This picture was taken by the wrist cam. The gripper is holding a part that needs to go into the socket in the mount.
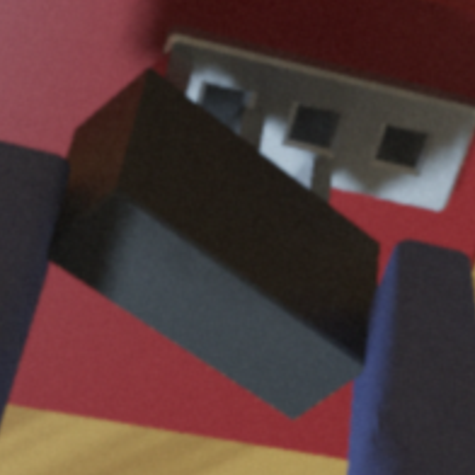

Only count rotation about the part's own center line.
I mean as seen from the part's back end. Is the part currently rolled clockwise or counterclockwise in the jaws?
Clockwise

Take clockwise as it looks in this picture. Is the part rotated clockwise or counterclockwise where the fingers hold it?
Clockwise

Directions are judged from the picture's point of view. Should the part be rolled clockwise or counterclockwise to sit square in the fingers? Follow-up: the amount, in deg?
Counterclockwise, 29 degrees

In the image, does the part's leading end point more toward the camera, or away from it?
Away

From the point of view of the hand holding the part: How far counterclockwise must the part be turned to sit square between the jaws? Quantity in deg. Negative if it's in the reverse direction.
29
